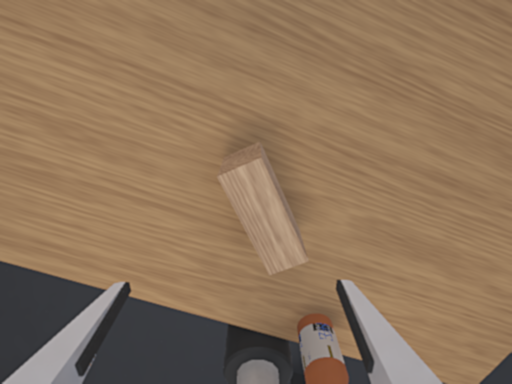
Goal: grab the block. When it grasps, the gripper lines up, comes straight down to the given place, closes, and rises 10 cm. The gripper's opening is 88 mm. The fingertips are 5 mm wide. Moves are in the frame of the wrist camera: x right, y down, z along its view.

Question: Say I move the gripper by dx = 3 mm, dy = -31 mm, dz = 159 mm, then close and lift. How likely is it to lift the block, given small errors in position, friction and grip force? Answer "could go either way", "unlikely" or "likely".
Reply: likely

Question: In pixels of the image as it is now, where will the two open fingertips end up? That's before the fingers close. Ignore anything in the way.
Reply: [204, 201] and [293, 200]

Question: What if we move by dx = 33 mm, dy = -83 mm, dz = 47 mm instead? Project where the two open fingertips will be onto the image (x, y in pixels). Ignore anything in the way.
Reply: [221, 120] and [369, 119]

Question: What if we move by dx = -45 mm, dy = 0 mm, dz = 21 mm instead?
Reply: [59, 272] and [234, 270]

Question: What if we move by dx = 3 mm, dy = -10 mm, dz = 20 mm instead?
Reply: [154, 252] and [331, 250]

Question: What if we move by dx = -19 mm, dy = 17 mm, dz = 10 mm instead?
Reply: [98, 315] and [288, 313]
